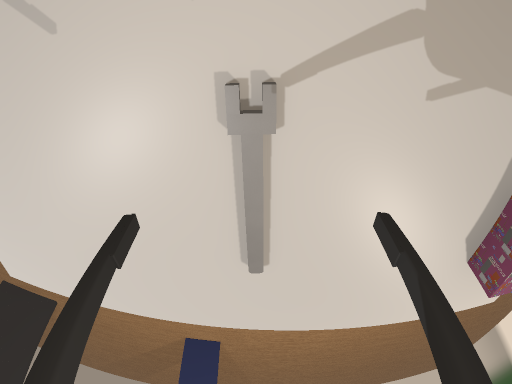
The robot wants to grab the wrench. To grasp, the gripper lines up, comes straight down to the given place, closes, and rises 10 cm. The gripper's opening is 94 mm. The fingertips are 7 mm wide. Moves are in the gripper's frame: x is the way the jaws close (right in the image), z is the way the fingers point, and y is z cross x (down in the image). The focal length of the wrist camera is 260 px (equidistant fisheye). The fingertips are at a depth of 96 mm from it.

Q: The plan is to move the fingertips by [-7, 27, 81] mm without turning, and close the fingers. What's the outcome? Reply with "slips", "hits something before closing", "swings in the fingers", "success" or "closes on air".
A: closes on air

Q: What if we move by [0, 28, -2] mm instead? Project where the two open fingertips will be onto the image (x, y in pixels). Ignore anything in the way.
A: [154, 269] and [359, 268]

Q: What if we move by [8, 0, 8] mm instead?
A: [160, 208] and [383, 206]

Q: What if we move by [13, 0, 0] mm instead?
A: [169, 221] and [402, 217]

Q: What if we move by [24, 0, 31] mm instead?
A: [207, 179] and [393, 179]
